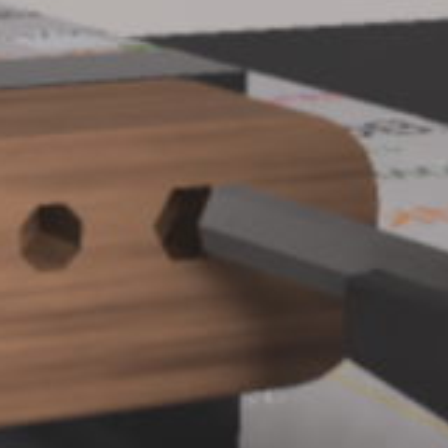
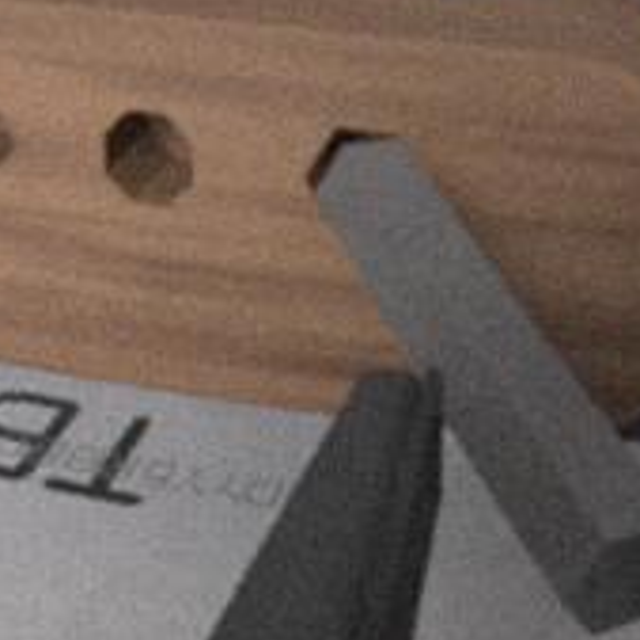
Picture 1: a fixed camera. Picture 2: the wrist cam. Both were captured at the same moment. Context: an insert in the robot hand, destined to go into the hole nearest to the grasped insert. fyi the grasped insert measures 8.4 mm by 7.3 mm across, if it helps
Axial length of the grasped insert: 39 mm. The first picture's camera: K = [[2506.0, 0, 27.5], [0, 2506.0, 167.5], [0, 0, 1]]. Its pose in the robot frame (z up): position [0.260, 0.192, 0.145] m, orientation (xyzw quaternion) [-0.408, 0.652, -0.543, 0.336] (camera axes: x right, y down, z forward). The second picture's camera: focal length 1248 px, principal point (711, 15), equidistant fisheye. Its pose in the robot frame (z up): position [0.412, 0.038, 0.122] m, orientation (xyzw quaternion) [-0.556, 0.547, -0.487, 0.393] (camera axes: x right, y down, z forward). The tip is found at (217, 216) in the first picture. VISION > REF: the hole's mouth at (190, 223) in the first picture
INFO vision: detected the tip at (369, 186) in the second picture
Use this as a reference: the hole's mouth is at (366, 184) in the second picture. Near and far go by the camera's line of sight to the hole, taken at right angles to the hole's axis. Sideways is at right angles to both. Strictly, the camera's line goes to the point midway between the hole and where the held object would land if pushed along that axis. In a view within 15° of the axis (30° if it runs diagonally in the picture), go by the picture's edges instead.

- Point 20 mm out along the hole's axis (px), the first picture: (285, 259)
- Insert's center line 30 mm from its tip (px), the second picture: (557, 469)
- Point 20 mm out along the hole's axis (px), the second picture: (305, 301)

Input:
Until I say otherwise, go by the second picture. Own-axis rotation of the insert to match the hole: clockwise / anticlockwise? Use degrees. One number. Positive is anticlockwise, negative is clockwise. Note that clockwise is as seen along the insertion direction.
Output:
0
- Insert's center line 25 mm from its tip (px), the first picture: (420, 283)
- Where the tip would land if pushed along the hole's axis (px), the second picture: (380, 166)

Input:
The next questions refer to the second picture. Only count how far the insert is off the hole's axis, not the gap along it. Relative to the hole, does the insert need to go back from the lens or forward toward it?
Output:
Back from the lens, 1.8 mm.

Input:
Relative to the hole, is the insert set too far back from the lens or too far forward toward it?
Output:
Too far forward toward the lens, 1.8 mm.
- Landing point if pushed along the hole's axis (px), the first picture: (198, 209)

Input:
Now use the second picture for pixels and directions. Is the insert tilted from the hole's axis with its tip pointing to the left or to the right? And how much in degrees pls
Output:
Left, 32°
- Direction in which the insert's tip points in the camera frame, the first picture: [-0.82, -0.27, 0.50]
